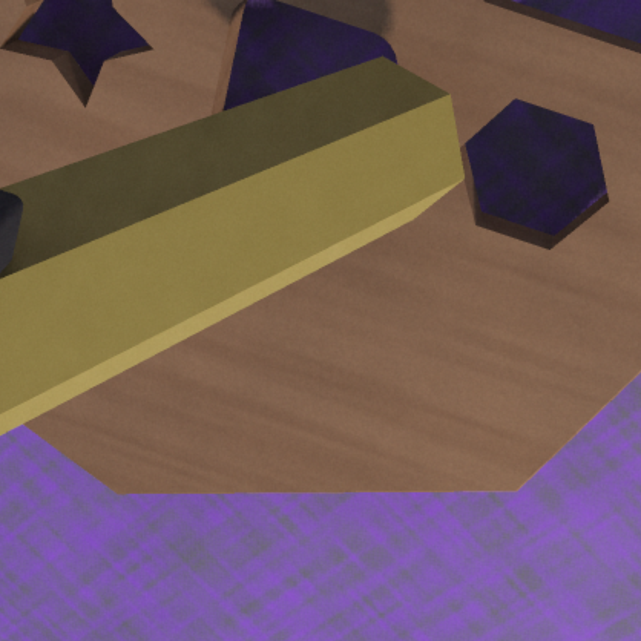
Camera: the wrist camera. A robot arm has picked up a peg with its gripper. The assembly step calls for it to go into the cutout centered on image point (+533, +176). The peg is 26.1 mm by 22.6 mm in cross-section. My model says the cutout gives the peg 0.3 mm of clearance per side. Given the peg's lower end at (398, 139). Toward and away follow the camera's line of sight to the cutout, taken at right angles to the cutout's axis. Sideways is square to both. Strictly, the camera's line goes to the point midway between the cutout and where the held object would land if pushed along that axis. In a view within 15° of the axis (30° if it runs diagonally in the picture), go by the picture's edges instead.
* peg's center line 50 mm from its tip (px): (176, 236)
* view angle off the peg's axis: 38.5°
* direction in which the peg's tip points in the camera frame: [0.53, -0.38, 0.75]
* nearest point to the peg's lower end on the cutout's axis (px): (524, 199)
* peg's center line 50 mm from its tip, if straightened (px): (314, 255)
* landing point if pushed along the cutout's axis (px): (413, 119)

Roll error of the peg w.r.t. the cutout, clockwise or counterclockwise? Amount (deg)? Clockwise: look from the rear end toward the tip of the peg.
clockwise, 2.4°

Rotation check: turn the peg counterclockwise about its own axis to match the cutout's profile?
yes

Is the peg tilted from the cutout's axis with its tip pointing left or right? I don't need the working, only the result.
right

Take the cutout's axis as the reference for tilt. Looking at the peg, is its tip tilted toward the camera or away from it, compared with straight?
toward

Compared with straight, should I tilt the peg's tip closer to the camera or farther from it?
Farther from the camera.
